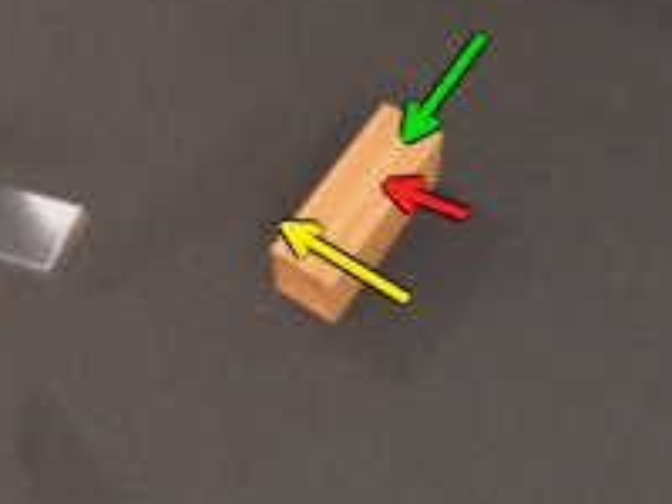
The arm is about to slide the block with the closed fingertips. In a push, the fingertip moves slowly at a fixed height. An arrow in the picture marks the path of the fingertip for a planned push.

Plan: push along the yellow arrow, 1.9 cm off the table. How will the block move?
It slides, and turns clockwise by about 50° (seen from above).
